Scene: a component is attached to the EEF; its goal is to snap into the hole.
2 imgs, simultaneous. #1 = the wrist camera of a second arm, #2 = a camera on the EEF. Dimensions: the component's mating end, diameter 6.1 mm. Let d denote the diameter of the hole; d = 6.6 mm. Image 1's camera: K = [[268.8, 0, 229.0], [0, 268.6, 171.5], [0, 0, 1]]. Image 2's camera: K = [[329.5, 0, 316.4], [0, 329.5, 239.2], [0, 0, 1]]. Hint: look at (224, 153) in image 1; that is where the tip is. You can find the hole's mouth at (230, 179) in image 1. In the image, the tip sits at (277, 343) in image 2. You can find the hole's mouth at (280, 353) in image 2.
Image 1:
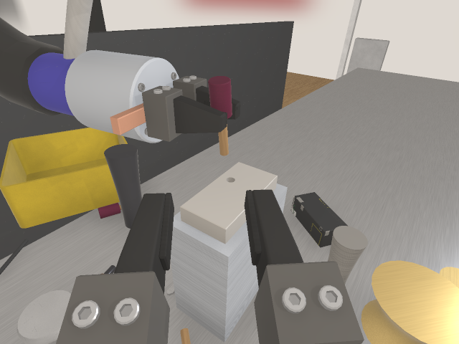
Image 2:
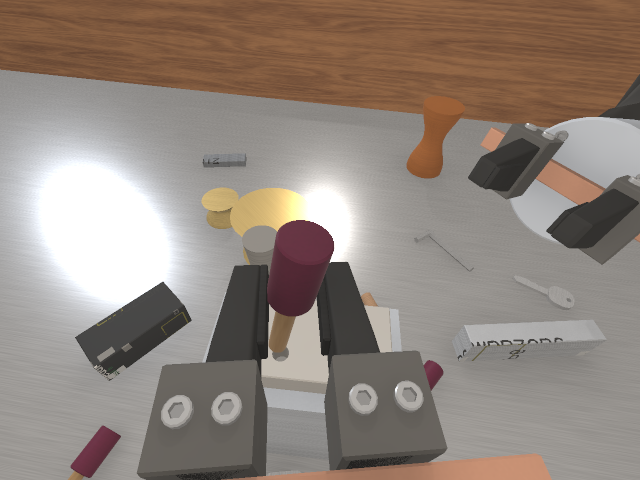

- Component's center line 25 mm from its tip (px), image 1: (222, 121)
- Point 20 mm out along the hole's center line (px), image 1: (231, 155)
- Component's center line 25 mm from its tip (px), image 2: (288, 304)
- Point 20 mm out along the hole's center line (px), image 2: (278, 329)
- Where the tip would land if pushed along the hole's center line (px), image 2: (280, 367)
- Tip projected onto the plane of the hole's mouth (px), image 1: (223, 177)
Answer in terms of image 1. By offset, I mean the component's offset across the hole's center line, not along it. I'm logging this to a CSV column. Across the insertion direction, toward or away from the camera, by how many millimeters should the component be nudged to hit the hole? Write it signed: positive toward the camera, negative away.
2.3
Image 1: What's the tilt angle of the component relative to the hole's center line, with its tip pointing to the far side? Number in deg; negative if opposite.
9
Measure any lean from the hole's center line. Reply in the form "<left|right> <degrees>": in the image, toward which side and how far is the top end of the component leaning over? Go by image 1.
left 4
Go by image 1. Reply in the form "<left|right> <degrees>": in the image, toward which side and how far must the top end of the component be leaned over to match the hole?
right 4
